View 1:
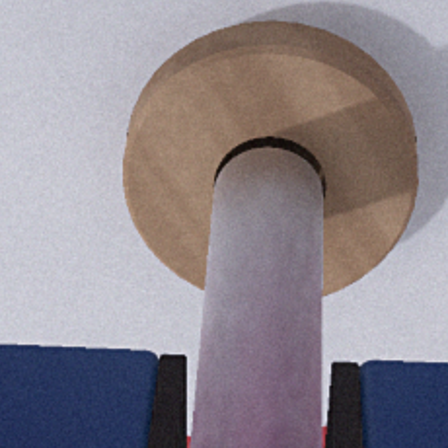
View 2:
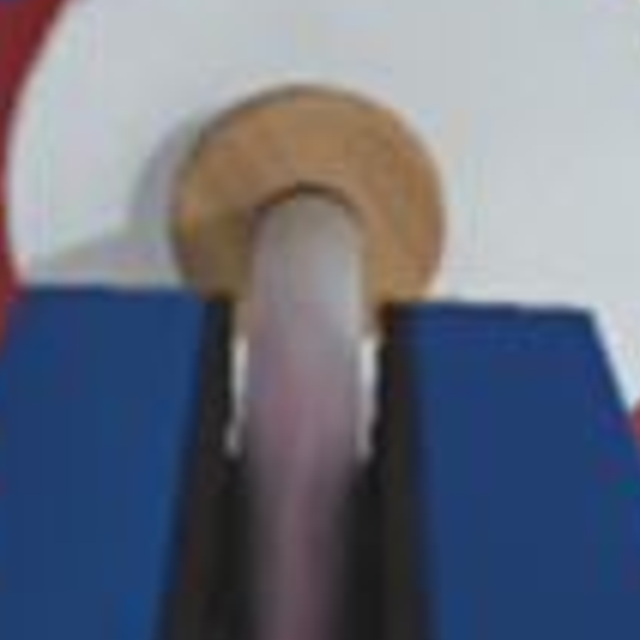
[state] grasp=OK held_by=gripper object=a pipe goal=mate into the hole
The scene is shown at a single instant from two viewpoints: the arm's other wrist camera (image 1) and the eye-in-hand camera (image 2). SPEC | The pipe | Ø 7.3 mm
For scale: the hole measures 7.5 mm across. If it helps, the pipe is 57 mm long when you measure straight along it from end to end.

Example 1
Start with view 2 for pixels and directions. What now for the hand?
It's lined up and straight, so slide it straight in.
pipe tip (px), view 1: [268, 196]
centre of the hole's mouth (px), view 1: [269, 187]
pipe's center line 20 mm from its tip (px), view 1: [259, 386]
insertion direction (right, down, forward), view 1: [0.04, -0.71, 0.70]
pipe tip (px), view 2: [308, 239]
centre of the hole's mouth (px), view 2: [307, 233]
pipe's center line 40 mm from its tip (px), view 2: [293, 602]
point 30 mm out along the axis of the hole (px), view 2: [296, 472]
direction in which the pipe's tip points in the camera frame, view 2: [0.03, -0.58, 0.81]
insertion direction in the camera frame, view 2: [0.03, -0.58, 0.81]
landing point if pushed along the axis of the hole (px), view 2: [308, 233]
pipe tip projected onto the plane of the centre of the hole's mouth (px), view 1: [268, 187]
